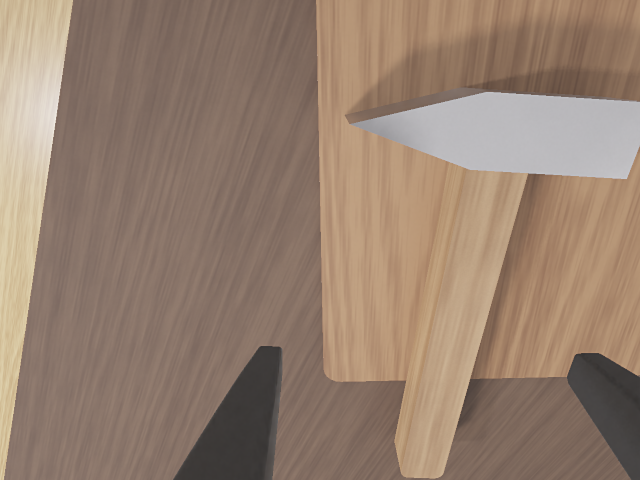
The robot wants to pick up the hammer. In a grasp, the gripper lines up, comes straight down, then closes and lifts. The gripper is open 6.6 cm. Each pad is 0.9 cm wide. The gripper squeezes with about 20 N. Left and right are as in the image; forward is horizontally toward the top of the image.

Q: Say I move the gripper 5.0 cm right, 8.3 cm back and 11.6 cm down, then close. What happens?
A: It swings in the fingers, since they grip too far from its center of mass.
